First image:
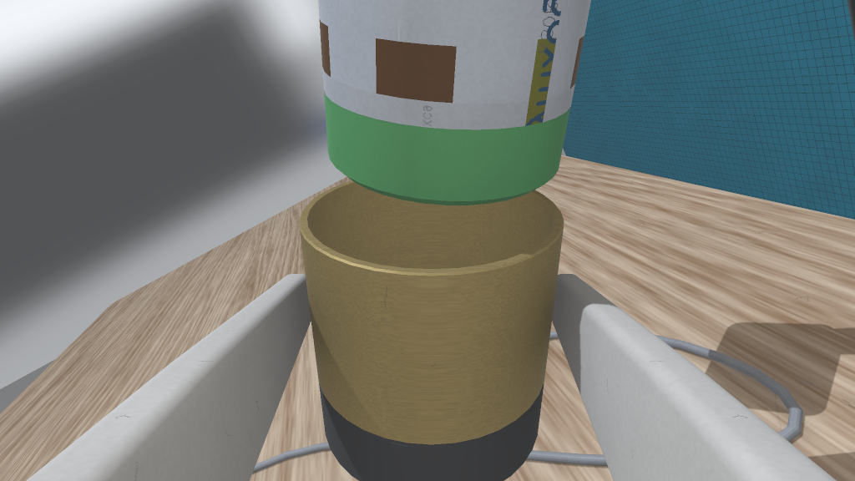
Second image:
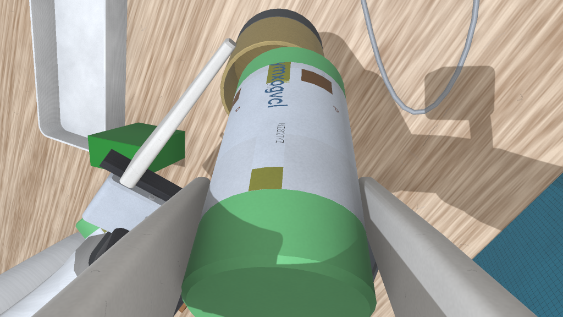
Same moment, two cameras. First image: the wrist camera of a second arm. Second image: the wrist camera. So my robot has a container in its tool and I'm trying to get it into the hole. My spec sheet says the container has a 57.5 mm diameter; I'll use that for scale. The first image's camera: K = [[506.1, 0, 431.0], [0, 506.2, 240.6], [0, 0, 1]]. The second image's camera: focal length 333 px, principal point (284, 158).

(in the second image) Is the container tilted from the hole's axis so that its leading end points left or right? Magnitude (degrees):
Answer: 1° right
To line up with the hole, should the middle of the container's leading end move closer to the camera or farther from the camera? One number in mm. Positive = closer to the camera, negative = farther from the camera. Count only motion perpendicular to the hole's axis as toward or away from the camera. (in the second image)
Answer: -6.3
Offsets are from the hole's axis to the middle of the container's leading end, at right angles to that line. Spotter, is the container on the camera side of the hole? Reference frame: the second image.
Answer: Yes
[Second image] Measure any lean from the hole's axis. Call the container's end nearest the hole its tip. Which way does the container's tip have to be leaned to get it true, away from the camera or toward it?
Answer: Away
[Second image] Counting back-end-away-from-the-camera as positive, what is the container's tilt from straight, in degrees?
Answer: 6 degrees
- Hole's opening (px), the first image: (431, 209)
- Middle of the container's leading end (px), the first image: (443, 156)
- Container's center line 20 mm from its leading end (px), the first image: (448, 76)
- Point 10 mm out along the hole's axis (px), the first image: (431, 170)
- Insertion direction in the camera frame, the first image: [0.00, 0.90, 0.44]
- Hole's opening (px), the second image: (275, 96)
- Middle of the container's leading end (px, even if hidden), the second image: (290, 95)
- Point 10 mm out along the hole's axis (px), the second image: (274, 104)
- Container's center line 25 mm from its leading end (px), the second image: (289, 124)
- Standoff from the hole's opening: 10.3 mm
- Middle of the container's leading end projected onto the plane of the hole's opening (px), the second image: (291, 87)
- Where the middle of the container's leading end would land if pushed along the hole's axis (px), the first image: (443, 194)
